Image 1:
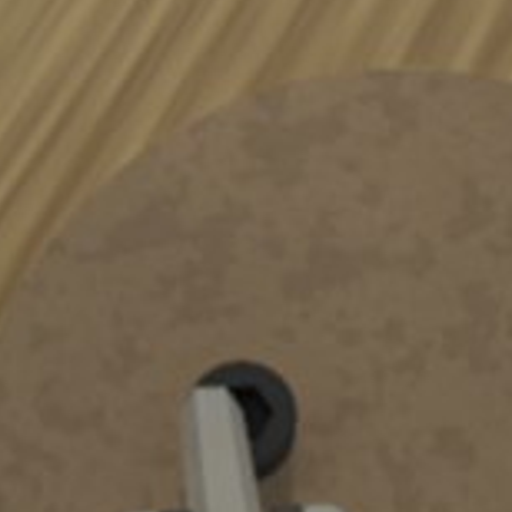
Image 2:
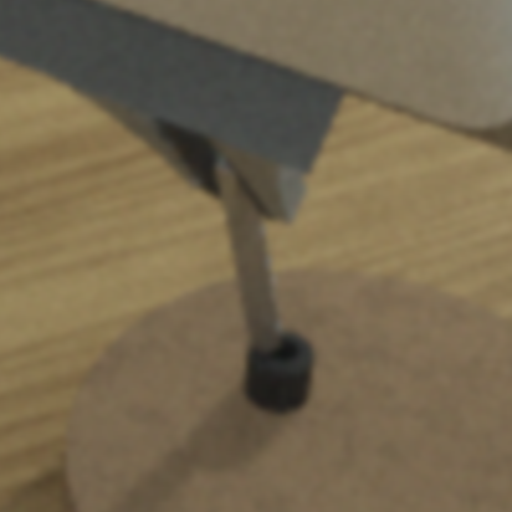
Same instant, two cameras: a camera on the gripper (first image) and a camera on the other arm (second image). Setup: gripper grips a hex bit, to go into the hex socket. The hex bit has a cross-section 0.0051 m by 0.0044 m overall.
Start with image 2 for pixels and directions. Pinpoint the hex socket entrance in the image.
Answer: [281, 349]
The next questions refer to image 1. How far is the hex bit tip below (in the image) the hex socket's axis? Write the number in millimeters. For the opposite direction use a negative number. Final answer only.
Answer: 0
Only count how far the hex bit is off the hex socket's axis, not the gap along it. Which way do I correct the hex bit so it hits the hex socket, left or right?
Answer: right
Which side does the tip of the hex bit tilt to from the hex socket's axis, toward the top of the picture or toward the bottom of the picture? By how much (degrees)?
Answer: Up, 26.8°
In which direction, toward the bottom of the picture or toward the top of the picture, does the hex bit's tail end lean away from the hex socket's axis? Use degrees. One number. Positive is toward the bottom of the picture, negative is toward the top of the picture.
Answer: 26.8
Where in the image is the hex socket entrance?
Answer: [241, 413]
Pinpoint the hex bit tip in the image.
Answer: [210, 412]
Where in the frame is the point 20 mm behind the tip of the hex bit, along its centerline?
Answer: [220, 485]
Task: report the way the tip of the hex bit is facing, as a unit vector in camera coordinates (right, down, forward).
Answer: [-0.06, -0.11, 0.99]
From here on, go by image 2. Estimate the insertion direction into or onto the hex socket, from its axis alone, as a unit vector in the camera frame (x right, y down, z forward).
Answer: [-0.10, 0.90, 0.43]
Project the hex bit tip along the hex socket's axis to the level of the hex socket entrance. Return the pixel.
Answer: [265, 342]
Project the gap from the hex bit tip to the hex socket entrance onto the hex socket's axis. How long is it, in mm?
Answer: 1 mm
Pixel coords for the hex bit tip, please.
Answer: [265, 336]
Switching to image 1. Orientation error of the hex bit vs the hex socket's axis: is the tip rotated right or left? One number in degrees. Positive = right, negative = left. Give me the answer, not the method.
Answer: -3.0
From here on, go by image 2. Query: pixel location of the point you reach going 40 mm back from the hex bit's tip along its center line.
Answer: [240, 192]
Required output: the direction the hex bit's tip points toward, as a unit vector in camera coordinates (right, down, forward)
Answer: [0.08, 0.63, 0.77]
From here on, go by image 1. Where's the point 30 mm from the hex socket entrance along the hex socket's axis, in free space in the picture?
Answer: [240, 323]
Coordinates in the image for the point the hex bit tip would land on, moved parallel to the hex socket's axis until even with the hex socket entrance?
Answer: [210, 415]
